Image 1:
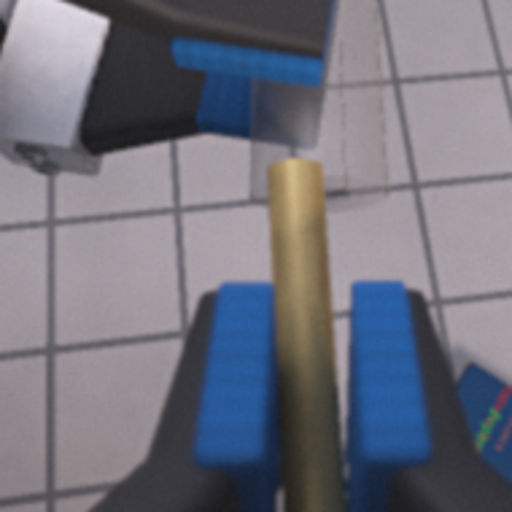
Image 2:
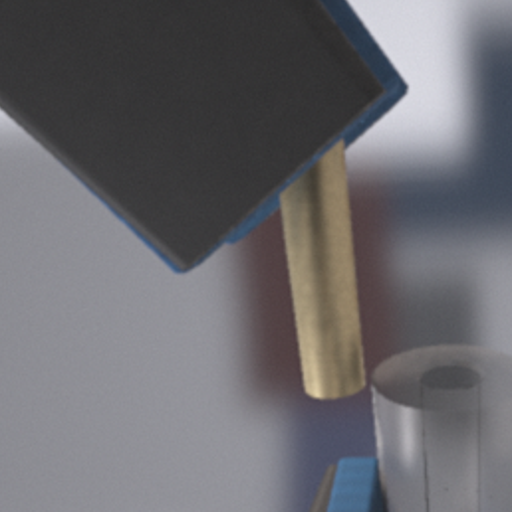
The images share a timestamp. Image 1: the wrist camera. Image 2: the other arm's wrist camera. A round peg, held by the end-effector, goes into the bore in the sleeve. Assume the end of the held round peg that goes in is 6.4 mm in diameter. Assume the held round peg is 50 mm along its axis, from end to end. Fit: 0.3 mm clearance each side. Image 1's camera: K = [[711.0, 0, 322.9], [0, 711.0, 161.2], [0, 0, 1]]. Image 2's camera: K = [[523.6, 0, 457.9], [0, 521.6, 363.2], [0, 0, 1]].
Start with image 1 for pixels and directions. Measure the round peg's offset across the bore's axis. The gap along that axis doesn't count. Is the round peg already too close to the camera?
Yes
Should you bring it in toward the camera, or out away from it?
Out away from it
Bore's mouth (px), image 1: (319, 196)
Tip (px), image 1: (294, 168)
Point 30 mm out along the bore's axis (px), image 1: (326, 444)
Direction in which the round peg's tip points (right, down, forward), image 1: [-0.07, -0.95, 0.32]
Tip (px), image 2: (335, 385)
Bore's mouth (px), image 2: (450, 373)
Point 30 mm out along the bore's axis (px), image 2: (444, 80)
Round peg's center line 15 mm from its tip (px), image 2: (320, 248)
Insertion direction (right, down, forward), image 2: [0.01, 0.91, 0.40]
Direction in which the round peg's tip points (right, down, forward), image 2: [0.01, 0.93, 0.37]
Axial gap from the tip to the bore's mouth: 0 mm
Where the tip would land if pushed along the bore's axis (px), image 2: (335, 388)
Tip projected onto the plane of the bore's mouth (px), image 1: (294, 165)
